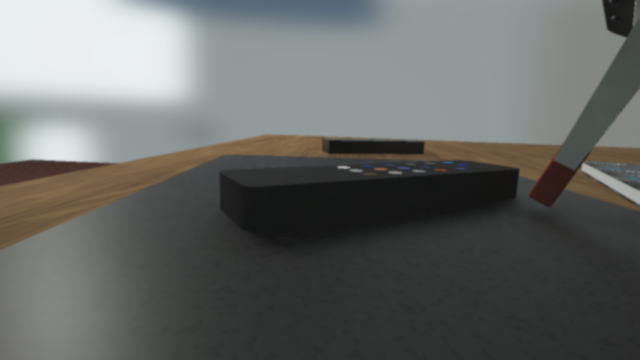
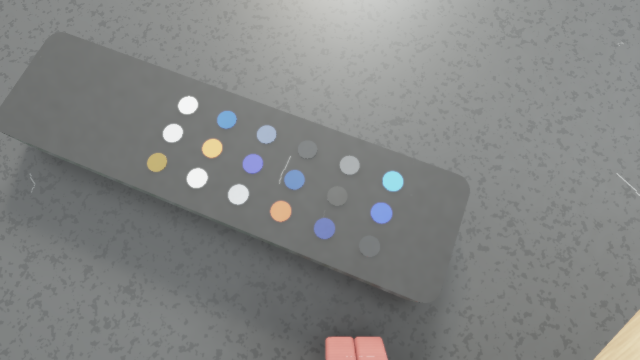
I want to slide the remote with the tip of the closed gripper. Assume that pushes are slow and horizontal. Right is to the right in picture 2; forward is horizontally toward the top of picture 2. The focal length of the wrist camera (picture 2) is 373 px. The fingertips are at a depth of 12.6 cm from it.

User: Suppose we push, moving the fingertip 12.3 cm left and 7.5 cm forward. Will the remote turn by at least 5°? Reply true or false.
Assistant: false

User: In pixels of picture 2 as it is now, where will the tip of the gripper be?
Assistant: (39, 147)
